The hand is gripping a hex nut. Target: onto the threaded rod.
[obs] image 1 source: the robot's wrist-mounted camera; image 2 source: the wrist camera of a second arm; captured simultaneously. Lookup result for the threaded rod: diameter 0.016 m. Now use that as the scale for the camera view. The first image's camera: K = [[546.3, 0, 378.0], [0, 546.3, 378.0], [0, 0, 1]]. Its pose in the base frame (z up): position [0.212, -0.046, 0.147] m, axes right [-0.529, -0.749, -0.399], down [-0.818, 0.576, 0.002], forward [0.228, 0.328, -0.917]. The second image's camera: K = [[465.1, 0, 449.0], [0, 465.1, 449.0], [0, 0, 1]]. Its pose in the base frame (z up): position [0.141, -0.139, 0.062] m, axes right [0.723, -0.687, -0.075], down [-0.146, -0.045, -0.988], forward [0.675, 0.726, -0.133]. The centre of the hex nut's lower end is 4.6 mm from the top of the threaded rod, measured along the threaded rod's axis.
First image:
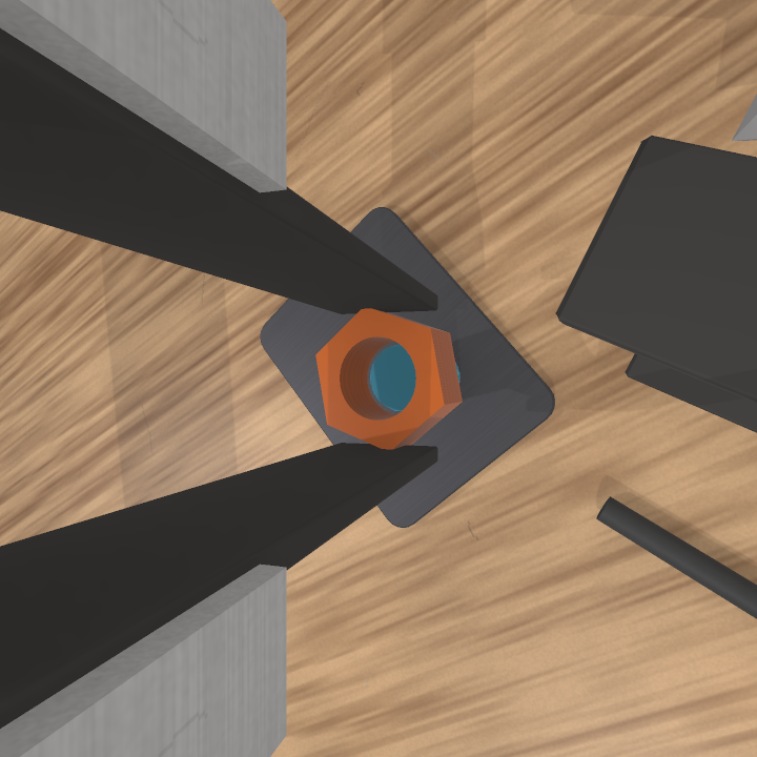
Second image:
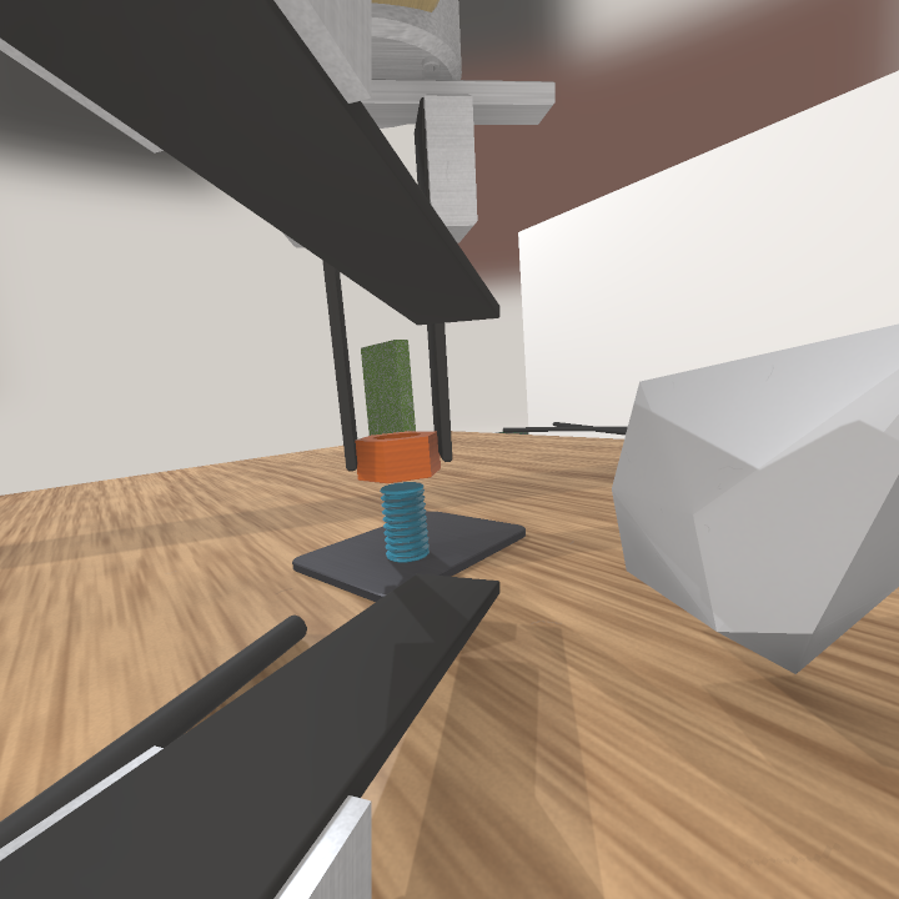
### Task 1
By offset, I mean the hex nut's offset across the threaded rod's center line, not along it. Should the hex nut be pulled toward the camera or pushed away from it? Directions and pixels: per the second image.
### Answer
pushed
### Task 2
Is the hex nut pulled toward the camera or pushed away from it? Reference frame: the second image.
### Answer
pulled
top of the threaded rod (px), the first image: x=399, y=377
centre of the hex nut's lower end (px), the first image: x=401, y=378
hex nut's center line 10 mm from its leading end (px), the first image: x=383, y=378
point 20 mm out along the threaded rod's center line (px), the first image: x=362, y=377
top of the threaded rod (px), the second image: x=401, y=486
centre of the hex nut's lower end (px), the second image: x=400, y=474
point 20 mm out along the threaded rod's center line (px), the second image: x=396, y=430
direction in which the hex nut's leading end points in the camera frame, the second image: [0.08, 0.99, 0.13]
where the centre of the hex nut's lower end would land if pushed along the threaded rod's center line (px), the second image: x=401, y=487
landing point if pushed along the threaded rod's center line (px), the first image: x=408, y=378
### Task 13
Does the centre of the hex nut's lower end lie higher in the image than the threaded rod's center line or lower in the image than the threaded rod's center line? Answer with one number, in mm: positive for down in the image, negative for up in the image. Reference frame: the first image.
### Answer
0
